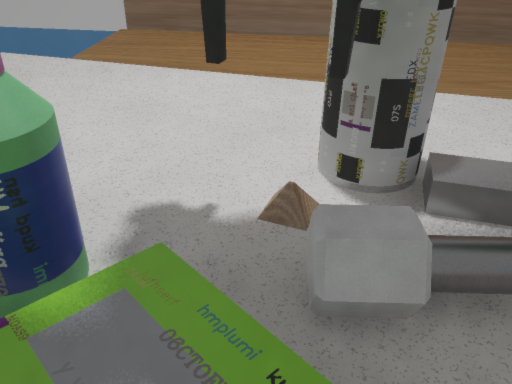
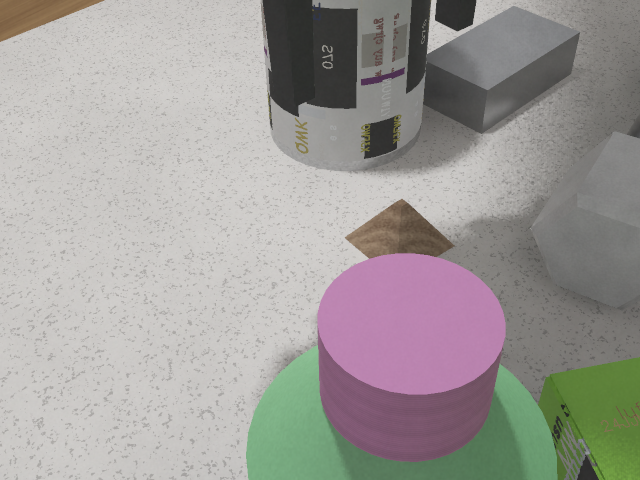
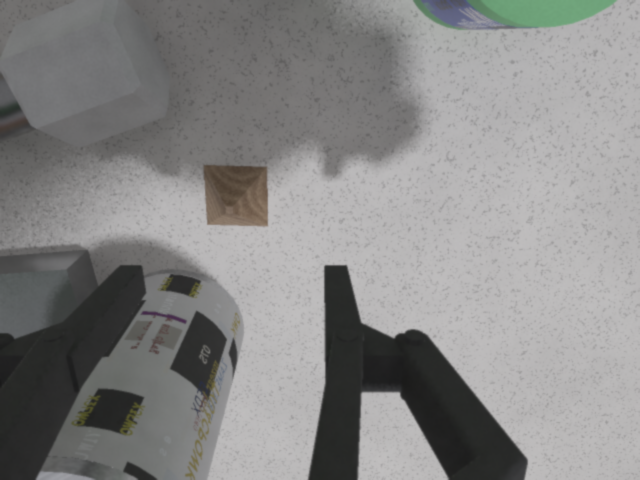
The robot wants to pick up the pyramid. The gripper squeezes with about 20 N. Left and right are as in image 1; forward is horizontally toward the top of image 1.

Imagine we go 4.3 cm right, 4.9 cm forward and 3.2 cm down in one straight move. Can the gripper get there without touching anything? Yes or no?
No
